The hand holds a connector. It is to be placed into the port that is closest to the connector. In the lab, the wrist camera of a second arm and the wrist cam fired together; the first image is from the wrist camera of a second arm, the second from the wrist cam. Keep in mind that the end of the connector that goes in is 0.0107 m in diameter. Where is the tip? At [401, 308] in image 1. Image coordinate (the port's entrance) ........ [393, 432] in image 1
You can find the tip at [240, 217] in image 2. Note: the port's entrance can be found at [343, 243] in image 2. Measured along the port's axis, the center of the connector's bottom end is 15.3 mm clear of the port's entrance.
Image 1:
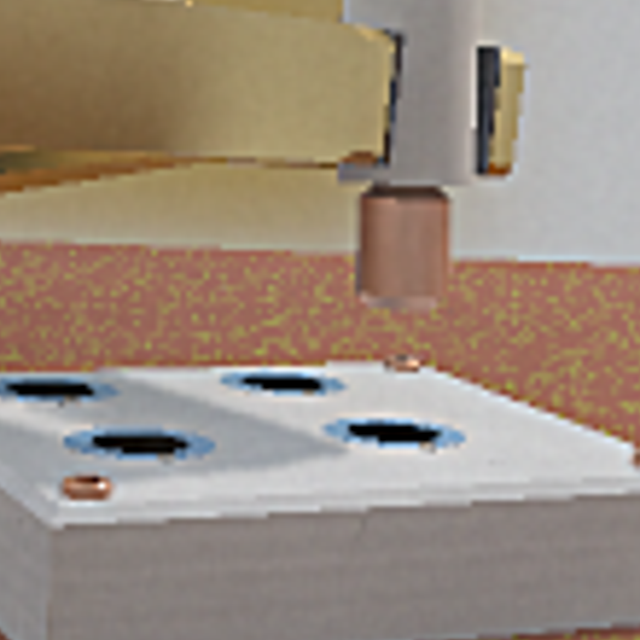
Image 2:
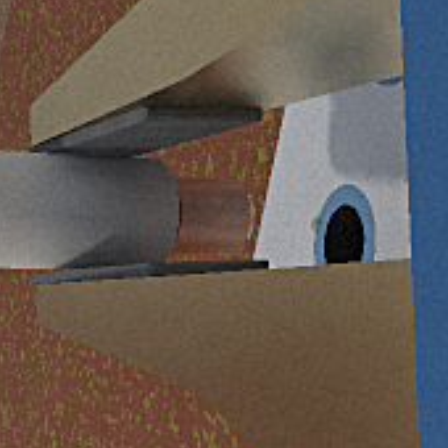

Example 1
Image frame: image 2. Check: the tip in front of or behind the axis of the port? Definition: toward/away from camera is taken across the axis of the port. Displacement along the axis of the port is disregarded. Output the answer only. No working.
Behind
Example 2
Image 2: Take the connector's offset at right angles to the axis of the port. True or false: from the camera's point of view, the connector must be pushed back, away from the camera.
False
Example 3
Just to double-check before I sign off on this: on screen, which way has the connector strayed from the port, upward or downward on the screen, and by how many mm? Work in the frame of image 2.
Upward, 2.7 mm
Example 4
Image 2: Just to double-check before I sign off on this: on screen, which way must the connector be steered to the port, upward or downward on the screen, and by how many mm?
Downward, 2.7 mm
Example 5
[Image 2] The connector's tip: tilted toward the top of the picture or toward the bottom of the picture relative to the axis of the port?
Up
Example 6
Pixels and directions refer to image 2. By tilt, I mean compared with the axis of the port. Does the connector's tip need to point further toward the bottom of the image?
Yes
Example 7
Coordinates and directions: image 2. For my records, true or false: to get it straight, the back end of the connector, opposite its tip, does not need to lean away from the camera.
False
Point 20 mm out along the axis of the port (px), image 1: [404, 263]
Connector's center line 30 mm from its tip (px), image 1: [409, 40]
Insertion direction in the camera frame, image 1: [-0.05, 0.97, 0.22]
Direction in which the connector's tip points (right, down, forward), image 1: [-0.02, 0.99, 0.14]
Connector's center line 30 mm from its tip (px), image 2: [46, 210]
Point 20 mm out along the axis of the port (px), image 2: [217, 235]
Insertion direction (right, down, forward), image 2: [0.95, 0.05, 0.32]
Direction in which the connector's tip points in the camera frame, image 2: [0.92, 0.02, 0.39]
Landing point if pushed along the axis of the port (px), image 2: [335, 224]
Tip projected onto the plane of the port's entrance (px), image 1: [392, 439]
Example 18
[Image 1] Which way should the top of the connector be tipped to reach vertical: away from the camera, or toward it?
toward
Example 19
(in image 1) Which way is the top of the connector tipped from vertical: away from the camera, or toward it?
away
